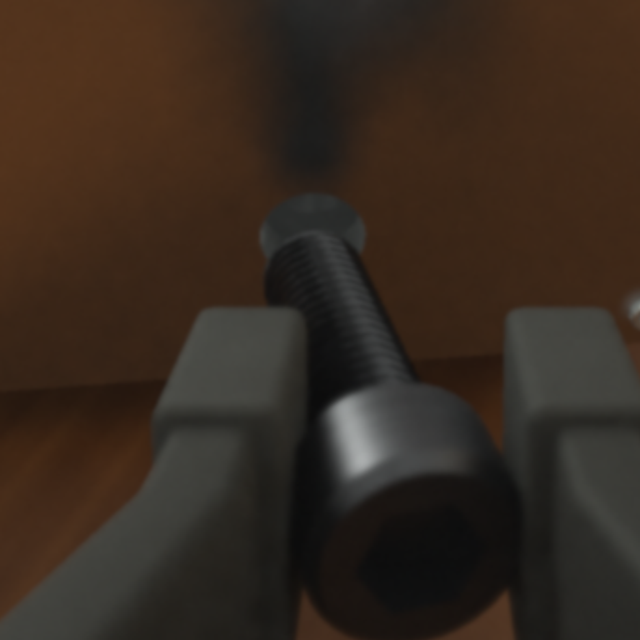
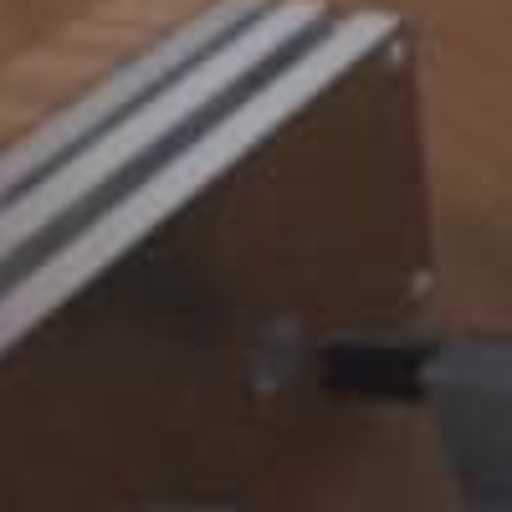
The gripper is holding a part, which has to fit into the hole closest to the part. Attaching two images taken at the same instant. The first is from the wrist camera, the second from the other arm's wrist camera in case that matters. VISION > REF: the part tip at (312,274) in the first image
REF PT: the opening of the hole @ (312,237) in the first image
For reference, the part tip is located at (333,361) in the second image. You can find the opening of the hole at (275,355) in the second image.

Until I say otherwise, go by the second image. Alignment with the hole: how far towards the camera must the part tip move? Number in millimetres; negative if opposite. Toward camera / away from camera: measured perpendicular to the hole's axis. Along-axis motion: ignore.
-2.8

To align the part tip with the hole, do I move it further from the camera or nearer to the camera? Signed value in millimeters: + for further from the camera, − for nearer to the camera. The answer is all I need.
2.8

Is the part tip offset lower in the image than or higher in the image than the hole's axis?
higher
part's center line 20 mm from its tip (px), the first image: (346,363)
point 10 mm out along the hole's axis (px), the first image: (315,286)
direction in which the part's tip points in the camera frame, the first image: [-0.24, -0.34, 0.91]
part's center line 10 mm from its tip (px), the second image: (387,365)
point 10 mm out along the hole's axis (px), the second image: (324,372)
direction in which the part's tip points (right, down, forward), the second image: [-0.87, -0.04, 0.48]
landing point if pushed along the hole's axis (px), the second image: (272,339)
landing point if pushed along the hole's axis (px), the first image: (309,213)

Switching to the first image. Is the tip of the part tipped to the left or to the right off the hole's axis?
left

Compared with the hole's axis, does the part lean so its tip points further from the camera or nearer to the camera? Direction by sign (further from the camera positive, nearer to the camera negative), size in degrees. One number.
10.4
